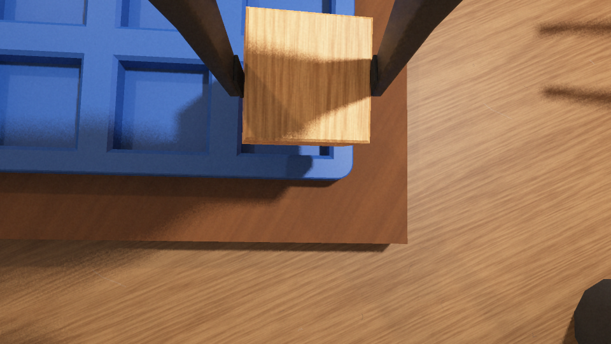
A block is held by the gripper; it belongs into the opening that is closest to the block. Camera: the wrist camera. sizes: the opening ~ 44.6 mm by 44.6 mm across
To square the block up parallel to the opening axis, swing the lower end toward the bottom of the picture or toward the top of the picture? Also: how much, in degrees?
6.7 deg down
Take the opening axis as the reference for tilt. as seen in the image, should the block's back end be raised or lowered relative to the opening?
it should be raised.
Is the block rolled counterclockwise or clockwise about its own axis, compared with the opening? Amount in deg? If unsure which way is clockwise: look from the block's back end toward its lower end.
0.9 deg counterclockwise
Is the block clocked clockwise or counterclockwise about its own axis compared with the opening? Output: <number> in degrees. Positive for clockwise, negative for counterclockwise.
-0.9
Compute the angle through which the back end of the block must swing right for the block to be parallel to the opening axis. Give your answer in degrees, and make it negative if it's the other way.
-5.3
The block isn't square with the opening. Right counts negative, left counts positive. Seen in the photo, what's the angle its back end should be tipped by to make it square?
5.3°
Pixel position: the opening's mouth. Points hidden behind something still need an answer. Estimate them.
(286, 110)
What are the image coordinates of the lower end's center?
(293, 94)
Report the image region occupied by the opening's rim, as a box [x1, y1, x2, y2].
[240, 65, 331, 155]
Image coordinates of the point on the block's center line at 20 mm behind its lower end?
(301, 86)
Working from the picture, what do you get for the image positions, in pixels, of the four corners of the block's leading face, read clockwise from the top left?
(245, 42), (341, 49), (339, 144), (244, 141)
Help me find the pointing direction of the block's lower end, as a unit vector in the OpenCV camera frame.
[-0.18, -0.03, 0.98]
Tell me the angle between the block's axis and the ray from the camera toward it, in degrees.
12.5
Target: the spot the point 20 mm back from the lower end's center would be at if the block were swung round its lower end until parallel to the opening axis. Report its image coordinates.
(296, 80)
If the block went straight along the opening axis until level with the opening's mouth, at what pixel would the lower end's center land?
(290, 110)
